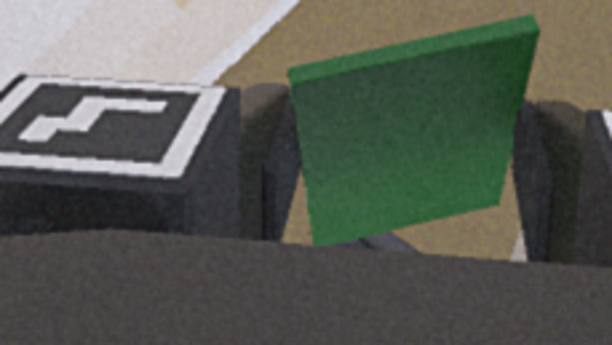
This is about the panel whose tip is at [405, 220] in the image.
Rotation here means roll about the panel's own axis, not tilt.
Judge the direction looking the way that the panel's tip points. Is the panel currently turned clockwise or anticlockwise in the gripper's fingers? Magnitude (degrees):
anticlockwise, 18 degrees

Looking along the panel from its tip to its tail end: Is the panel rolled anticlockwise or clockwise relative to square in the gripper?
clockwise

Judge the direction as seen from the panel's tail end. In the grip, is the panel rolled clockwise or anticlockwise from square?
anticlockwise
